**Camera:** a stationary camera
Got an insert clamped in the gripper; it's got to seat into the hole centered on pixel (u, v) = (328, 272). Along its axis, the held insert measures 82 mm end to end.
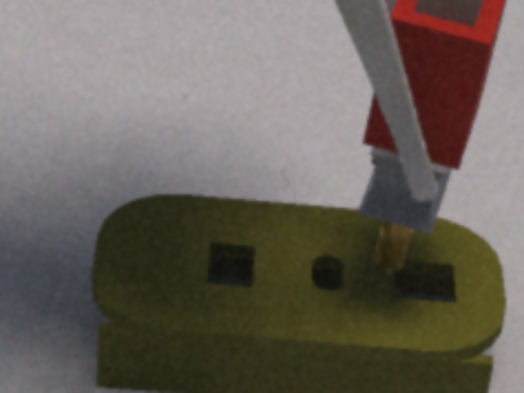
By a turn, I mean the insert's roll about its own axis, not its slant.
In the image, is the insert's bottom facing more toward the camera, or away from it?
Away
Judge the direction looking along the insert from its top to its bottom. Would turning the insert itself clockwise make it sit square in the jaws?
No
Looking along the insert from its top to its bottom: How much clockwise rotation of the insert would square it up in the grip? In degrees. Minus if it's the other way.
-13
